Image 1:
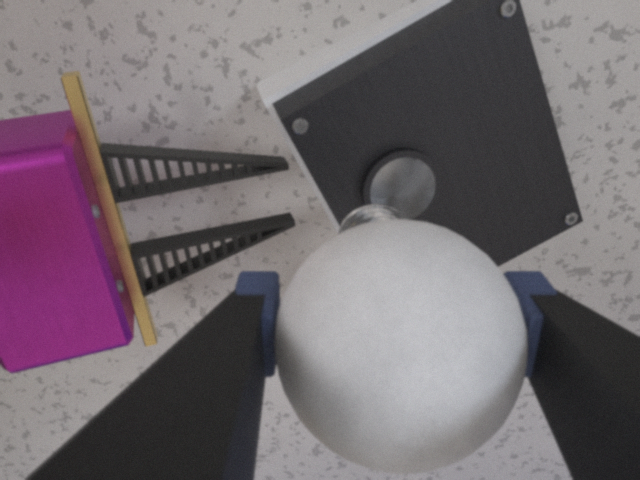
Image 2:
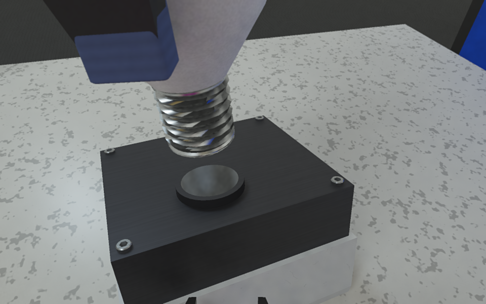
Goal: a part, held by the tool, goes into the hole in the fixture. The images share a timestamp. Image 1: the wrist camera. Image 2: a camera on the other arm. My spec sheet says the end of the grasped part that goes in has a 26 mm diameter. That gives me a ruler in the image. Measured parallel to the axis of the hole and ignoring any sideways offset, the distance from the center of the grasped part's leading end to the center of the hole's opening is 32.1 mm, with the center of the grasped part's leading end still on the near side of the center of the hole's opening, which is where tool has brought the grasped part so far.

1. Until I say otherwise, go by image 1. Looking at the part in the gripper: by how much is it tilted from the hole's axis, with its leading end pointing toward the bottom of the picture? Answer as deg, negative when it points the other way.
+1

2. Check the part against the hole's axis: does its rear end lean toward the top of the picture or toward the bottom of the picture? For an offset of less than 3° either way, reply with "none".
none

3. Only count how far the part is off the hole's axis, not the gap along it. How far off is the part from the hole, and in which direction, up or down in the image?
3.8 mm down

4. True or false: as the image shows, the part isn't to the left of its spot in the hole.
False

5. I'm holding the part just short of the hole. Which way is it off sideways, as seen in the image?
Left.

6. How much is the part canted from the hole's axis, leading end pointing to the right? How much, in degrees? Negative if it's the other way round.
+10

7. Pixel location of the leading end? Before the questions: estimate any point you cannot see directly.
[373, 237]

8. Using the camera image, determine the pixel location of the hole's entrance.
[403, 190]

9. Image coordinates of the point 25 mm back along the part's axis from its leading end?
[381, 271]

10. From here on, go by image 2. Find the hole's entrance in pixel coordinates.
[209, 179]

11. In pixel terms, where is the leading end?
[201, 137]

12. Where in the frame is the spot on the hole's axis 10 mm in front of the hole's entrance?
[207, 161]

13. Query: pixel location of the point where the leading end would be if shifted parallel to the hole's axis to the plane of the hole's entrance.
[210, 206]

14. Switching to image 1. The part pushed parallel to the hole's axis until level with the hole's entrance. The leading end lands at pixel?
[352, 202]
